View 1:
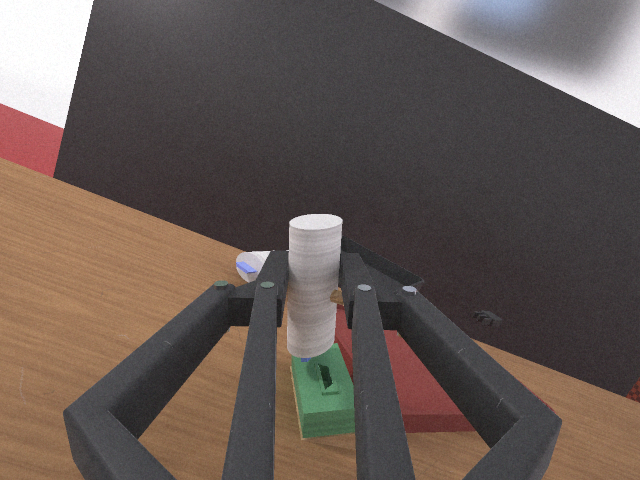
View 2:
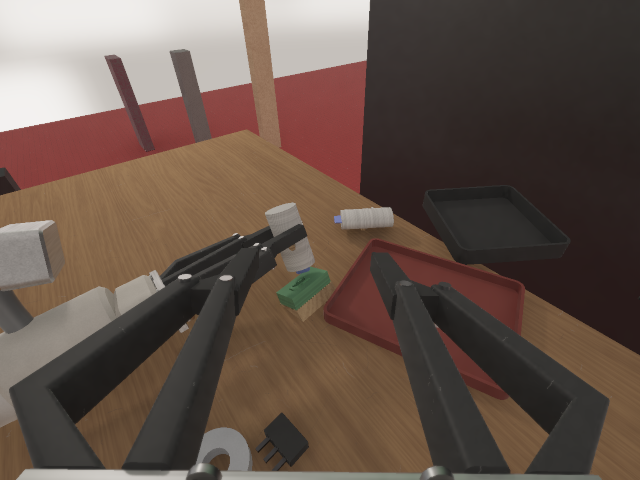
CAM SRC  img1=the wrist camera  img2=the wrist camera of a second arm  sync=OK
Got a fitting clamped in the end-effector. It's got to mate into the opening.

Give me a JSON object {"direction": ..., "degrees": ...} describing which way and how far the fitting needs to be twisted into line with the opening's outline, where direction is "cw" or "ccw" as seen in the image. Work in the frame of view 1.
{"direction": "ccw", "degrees": 39}
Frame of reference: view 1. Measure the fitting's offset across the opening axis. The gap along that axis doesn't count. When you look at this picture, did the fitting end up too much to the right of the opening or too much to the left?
left
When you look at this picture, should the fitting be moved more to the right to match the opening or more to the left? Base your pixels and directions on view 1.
right
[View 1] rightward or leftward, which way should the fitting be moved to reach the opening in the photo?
rightward
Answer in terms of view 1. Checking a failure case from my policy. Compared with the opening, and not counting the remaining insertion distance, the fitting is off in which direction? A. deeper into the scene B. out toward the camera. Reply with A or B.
A
